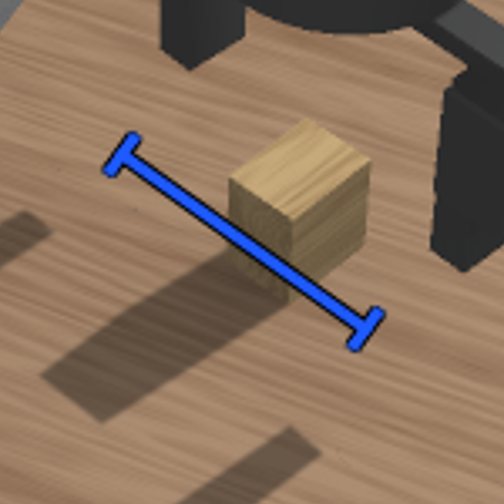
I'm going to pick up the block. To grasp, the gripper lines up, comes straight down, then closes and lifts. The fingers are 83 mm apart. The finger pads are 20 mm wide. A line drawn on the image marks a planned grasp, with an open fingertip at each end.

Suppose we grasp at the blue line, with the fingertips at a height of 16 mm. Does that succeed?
Yes.
